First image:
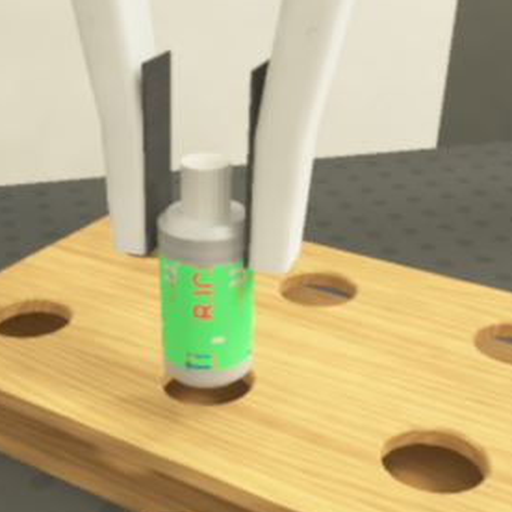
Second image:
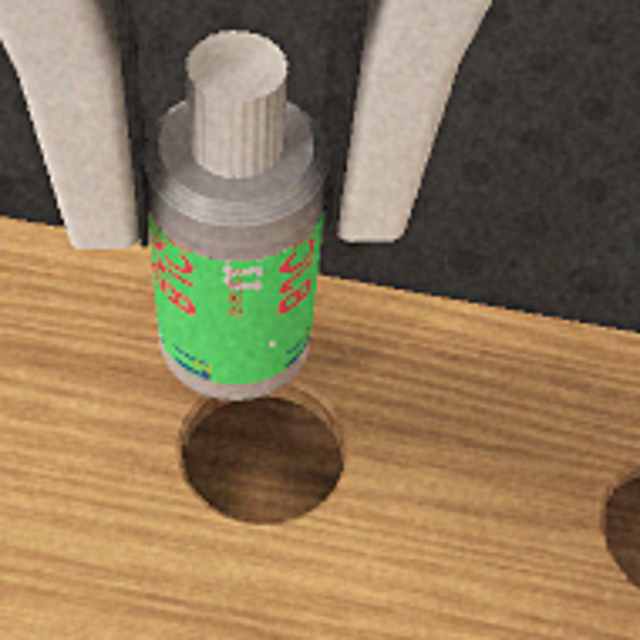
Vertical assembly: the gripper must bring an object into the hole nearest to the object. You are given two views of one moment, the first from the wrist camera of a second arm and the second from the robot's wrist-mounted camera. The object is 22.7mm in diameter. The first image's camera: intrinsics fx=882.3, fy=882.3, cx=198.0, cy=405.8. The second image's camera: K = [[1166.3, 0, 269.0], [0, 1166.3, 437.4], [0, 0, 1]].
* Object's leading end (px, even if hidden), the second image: [235, 344]
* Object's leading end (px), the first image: [207, 367]

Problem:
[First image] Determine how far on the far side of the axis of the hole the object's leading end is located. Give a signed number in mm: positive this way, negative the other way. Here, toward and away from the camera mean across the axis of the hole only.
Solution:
-12

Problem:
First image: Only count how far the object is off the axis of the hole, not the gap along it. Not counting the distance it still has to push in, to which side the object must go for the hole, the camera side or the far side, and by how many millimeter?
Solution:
To the far side, 12 mm.
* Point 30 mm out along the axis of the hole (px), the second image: [269, 334]
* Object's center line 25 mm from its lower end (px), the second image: [235, 236]
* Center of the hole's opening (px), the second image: [264, 447]
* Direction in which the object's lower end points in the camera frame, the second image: [-0.03, 0.51, 0.86]
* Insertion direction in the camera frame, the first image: [0.01, 0.83, 0.56]
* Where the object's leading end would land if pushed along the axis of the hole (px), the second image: [234, 384]
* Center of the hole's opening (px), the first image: [206, 378]
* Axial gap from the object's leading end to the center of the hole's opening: 11 mm
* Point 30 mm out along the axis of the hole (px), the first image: [206, 279]
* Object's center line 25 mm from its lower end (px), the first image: [206, 279]
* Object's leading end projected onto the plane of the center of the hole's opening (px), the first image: [207, 403]
